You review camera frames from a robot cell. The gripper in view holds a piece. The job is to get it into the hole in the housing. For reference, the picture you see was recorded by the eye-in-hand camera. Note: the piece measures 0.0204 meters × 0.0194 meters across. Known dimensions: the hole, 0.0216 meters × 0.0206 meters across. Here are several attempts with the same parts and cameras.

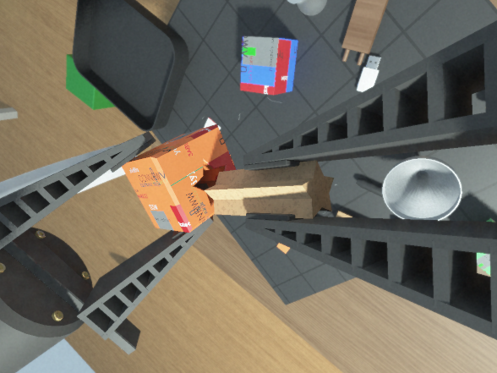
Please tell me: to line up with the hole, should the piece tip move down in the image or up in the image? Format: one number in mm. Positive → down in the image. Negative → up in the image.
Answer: -6.1
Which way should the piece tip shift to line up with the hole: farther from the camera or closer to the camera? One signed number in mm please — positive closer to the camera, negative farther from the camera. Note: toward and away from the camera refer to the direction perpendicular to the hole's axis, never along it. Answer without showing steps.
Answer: 2.6

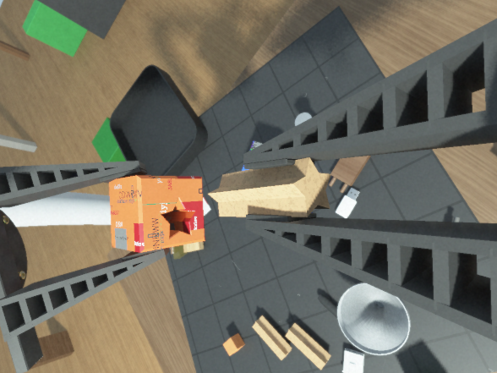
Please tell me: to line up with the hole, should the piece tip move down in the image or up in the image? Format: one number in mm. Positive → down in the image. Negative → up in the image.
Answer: 11.6
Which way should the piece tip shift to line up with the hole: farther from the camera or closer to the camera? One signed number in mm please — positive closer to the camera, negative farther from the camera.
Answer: 6.2

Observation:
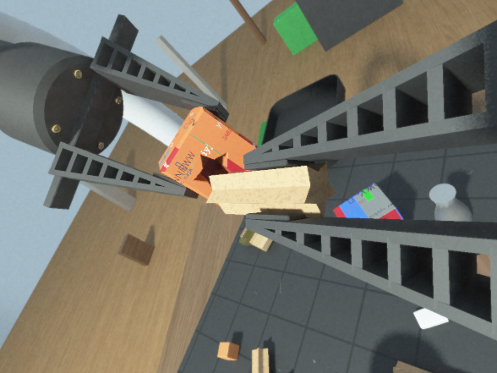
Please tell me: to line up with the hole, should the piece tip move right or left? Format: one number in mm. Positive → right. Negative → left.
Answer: -0.6
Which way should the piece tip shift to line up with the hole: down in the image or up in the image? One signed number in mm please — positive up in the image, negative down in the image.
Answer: 7.9

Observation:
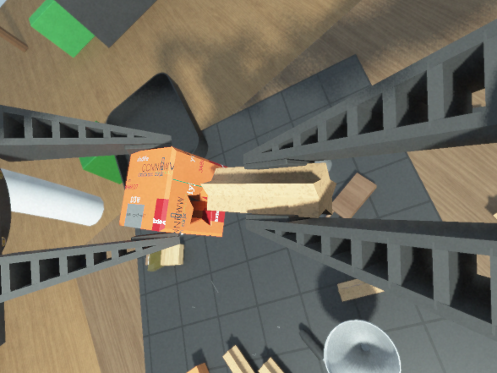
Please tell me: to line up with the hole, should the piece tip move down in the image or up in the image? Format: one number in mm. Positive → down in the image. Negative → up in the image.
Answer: 7.5
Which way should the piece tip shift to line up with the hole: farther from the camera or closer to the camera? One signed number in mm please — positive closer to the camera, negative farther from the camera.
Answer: -0.9

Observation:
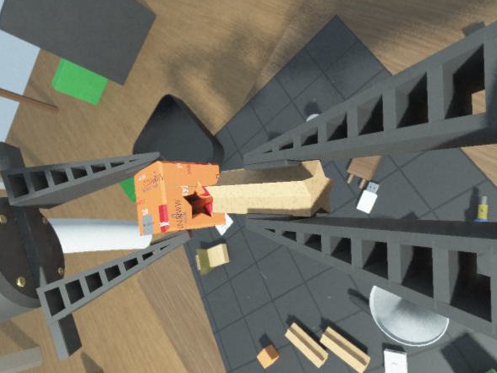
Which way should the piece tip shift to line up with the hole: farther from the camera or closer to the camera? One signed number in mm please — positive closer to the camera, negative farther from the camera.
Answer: -7.2

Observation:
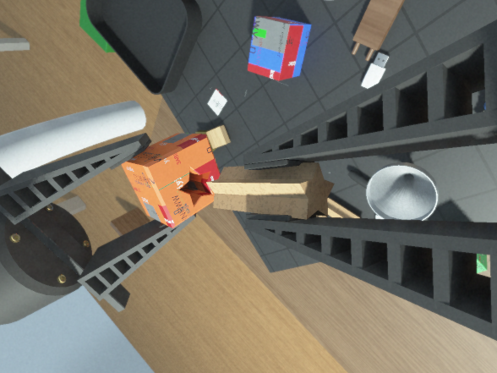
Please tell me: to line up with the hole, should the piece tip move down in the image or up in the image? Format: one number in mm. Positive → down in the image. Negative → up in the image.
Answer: 1.8
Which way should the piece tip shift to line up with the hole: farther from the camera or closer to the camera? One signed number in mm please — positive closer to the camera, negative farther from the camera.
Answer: -2.8

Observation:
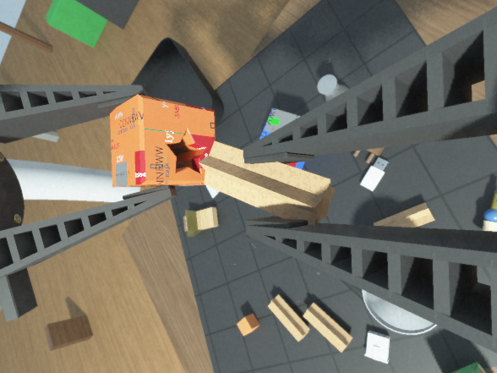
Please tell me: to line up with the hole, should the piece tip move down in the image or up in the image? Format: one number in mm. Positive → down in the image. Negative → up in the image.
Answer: -6.6
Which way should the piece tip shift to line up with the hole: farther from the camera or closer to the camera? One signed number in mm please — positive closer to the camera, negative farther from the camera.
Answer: 5.8

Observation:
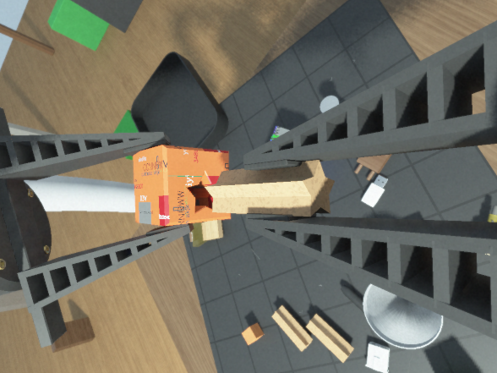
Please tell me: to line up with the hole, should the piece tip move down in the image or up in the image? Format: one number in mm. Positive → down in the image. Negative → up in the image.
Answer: 0.0
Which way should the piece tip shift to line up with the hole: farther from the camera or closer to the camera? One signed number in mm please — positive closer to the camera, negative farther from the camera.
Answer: 0.0
